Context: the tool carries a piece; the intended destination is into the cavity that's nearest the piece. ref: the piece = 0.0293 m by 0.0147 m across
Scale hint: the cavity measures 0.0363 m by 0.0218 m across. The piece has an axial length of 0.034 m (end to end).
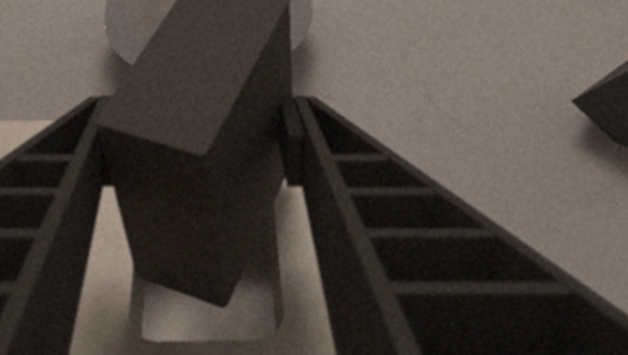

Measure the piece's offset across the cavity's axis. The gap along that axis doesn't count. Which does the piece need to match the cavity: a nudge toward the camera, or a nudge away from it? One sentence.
It needs a nudge toward the camera.

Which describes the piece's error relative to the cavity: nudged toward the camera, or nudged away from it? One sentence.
It's nudged away from the camera.

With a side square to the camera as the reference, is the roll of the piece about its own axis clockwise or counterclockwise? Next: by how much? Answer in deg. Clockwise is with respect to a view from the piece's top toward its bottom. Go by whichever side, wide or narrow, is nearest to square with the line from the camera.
29° clockwise
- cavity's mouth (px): (205, 235)
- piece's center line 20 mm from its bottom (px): (208, 128)

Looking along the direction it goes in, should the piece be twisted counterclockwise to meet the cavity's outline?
Yes.

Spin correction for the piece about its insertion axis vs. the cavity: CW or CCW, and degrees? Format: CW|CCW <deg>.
CCW 24
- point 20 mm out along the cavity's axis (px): (202, 141)
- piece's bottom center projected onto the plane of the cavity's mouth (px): (219, 222)
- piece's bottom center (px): (218, 211)

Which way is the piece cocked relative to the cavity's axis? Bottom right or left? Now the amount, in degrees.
4° right

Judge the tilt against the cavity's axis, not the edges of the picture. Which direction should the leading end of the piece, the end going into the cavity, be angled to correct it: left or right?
left

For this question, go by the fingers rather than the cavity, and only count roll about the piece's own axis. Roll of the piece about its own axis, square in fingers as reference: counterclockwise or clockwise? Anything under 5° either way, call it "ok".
clockwise

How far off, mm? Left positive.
-2.1 mm

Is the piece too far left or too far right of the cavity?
right
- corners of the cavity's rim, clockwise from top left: (141, 151), (269, 149), (286, 339), (127, 341)

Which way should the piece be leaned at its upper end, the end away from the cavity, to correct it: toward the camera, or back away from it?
Back away from it

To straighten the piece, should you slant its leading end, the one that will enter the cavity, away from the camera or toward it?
toward
